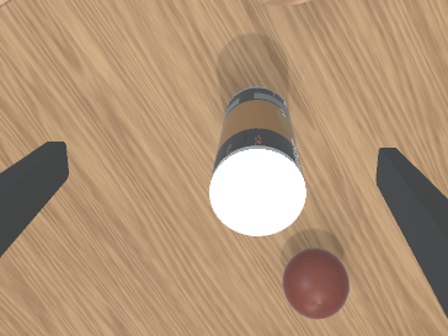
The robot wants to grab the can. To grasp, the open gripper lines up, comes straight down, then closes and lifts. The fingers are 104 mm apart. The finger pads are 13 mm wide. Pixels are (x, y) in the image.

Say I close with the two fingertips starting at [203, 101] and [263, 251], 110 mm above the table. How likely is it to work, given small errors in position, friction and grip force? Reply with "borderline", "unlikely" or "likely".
borderline
